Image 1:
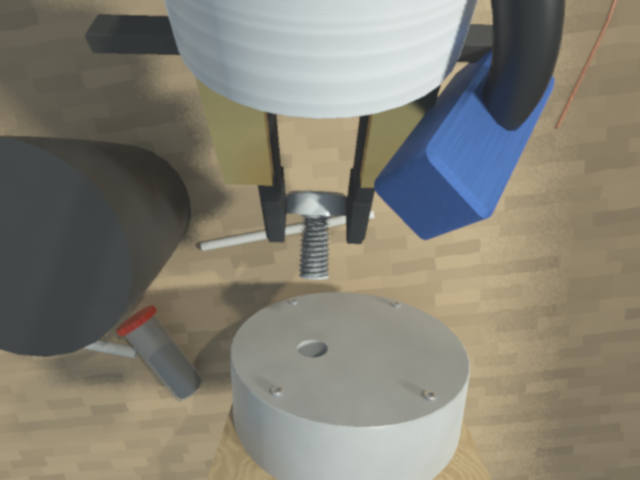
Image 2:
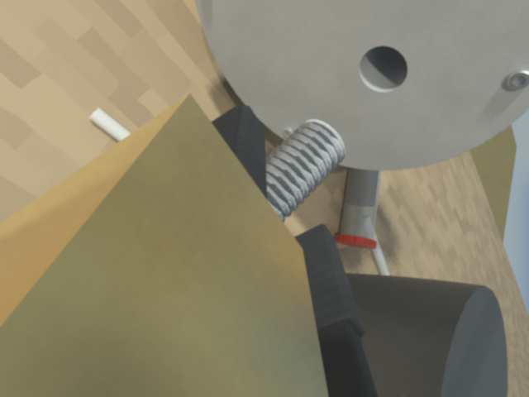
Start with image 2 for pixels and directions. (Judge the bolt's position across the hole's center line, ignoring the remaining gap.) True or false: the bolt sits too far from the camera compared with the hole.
True

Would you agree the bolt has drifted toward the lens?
No

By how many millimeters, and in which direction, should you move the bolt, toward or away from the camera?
3.4 mm toward the camera

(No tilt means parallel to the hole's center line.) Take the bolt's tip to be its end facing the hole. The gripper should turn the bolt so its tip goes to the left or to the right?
So the tip goes to the left.

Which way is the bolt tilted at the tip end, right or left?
Right

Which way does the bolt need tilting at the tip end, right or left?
Left

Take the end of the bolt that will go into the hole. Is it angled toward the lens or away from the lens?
Toward the lens

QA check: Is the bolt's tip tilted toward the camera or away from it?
The tip is tilted 10° toward the camera.

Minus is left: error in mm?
-2.1 mm

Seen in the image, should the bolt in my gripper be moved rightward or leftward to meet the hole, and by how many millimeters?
Rightward, 2.1 mm
